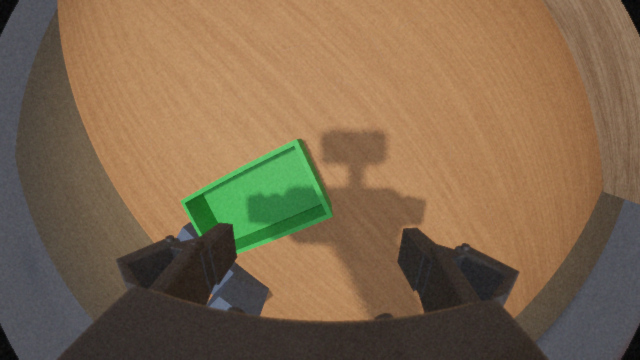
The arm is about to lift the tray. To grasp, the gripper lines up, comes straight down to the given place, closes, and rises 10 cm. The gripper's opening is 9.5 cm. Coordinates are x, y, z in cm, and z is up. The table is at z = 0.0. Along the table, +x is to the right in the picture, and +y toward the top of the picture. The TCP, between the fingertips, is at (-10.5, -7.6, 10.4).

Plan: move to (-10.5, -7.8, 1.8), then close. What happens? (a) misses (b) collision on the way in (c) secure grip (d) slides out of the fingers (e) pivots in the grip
c
